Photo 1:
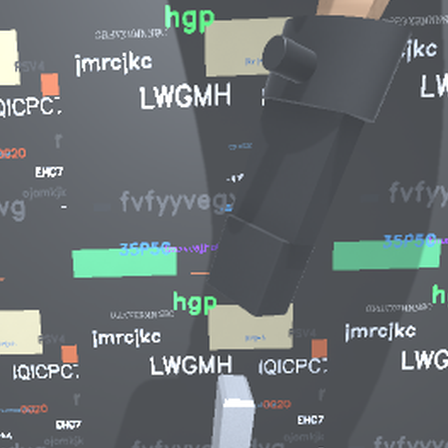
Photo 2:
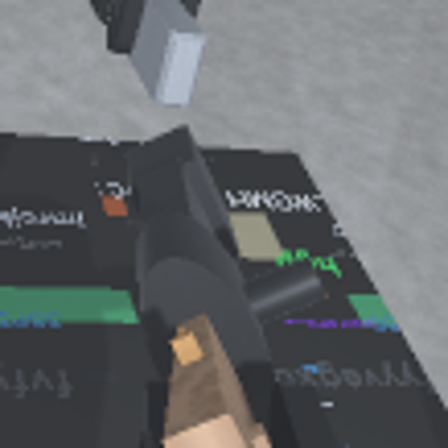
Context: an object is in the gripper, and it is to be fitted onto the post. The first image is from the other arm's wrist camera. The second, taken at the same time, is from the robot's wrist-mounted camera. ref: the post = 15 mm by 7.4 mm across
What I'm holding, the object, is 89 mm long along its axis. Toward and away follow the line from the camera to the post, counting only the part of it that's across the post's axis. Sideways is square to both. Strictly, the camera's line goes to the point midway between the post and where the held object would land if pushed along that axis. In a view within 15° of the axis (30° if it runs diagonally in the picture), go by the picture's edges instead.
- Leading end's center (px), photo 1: (245, 298)
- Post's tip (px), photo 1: (235, 386)
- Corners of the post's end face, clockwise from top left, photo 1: (220, 373), (245, 374), (253, 402), (225, 400)
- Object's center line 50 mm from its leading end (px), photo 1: (323, 80)
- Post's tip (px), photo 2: (182, 73)
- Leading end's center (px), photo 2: (178, 184)
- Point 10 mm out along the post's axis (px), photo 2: (196, 94)
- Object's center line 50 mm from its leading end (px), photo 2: (203, 321)
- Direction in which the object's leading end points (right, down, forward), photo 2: [0.01, -0.28, 0.96]
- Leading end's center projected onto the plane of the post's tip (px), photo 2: (154, 139)
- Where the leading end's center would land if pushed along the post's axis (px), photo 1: (238, 362)
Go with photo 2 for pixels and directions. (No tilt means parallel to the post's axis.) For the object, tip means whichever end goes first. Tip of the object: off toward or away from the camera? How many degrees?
Away, 12°
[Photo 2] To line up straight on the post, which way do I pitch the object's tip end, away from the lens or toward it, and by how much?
Toward the lens, 12°
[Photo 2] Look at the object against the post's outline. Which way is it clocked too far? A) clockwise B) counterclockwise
B
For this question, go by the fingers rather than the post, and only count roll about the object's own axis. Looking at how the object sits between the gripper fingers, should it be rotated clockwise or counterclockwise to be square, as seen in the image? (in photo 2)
Clockwise
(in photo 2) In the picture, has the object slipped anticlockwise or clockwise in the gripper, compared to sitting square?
anticlockwise
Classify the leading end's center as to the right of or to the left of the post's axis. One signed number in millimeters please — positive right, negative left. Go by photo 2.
-10.9
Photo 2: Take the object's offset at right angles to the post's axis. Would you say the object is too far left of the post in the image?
Yes
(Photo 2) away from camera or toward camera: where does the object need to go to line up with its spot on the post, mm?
toward camera, 9.2 mm
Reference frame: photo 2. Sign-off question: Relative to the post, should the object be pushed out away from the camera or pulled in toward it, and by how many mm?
In toward the camera, 9.2 mm
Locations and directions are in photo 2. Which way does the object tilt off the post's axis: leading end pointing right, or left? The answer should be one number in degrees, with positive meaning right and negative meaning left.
5
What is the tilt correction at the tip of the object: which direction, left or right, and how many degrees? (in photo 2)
Left, 5°
